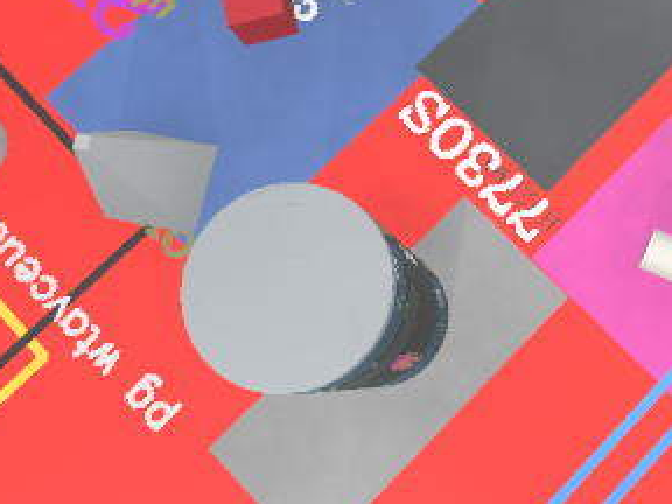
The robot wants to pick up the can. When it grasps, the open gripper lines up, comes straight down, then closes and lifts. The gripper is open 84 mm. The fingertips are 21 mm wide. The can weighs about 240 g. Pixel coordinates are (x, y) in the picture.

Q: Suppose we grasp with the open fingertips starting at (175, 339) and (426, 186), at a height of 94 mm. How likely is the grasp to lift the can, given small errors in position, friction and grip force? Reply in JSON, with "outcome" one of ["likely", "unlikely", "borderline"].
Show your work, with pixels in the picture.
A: Way in: clear.
The fingers overlap it by 40 mm from their tips.
Width at the pads: 52 mm
Once gripped, the pads press on it about 5° from head-on.
Weight: about 240 g
Center of mass: (344, 304), 13 mm horizontally from the middle of where it's gripped
The pads can hold that.
Answer: {"outcome": "likely"}
